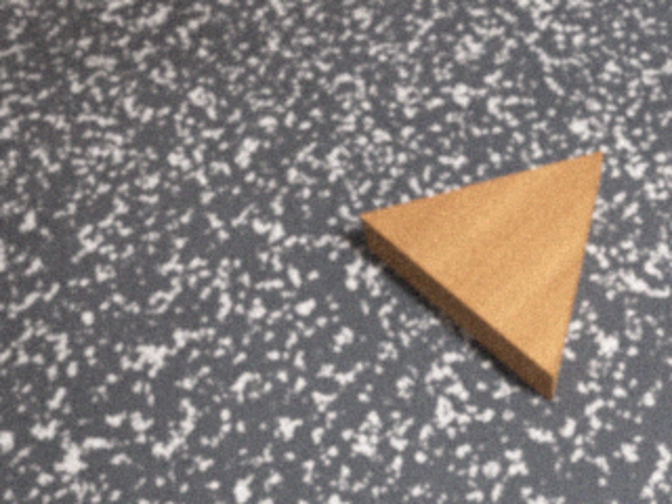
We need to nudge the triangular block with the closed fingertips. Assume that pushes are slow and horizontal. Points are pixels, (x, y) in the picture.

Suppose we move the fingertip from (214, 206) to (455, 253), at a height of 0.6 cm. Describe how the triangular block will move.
It slides along with almost no turn.
